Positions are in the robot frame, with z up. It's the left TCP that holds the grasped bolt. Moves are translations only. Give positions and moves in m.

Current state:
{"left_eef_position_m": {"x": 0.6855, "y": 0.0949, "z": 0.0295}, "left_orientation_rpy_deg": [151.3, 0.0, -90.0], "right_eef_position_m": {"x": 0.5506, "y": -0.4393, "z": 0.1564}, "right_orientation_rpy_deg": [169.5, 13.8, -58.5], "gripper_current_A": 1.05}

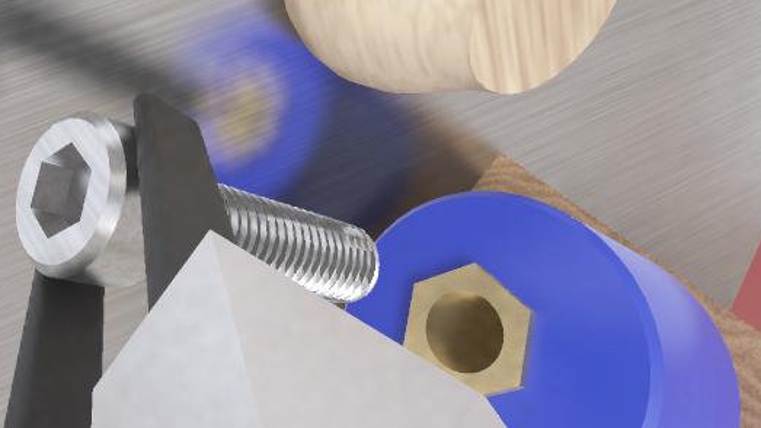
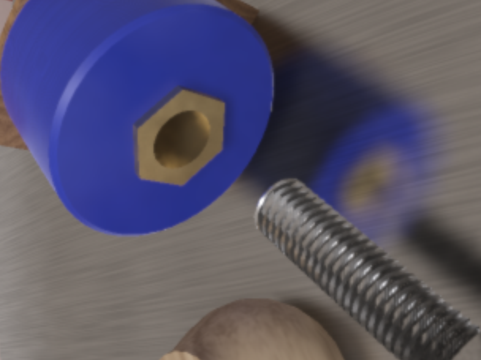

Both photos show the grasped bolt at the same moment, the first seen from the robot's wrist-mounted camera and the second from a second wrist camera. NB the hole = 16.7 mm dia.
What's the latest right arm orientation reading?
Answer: [169.5, 13.8, -58.5]
